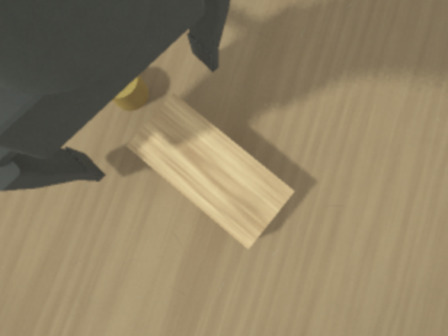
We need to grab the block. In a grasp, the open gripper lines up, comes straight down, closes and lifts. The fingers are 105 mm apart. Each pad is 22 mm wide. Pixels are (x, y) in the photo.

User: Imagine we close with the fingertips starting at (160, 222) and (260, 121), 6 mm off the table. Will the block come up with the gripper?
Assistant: Yes
